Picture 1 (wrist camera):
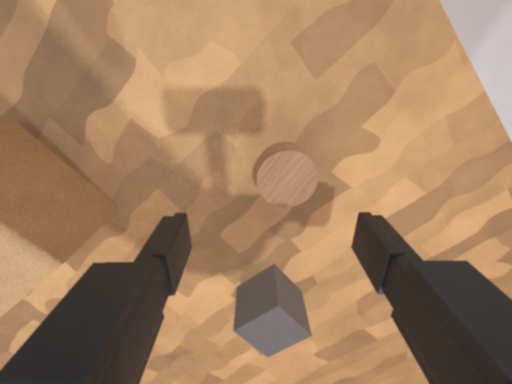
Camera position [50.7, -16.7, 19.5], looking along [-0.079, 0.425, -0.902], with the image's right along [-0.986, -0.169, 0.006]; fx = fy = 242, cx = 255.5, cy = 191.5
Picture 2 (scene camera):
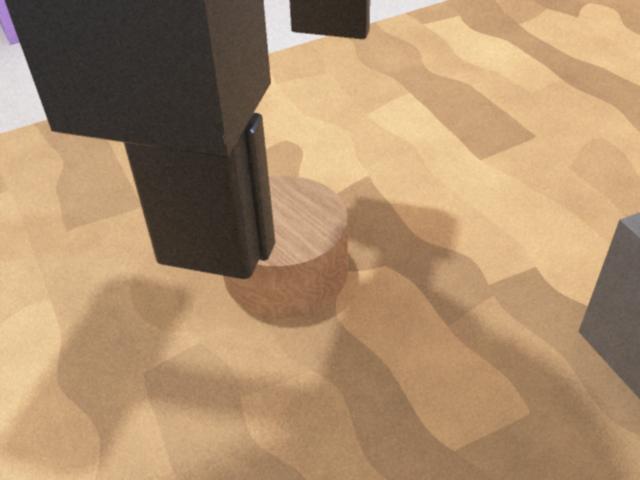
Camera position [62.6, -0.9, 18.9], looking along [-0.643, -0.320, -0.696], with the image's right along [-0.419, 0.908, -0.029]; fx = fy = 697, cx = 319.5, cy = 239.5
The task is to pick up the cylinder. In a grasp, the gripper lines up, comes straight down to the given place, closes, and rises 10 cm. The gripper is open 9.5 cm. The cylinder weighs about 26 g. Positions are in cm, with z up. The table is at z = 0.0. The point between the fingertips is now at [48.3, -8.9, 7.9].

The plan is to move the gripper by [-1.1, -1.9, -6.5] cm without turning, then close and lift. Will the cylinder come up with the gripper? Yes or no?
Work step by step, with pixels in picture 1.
Open fingertips: [225, 166] and [345, 165]
Their height above the table: 1.3 cm
Way in: clear.
The fingers overlap it by 1.3 cm from their tips.
Width at the pads: 4.5 cm
Once gripped, the pads press on it head-on.
Weight: about 26 g
Center of mass: [285, 174], 0.7 cm horizontally from the middle of where it's gripped
The pads can hold that.
Answer: Yes

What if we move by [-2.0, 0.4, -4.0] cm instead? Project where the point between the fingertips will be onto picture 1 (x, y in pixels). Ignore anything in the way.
[294, 208]

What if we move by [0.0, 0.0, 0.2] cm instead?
[272, 233]

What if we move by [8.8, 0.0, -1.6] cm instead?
[128, 195]
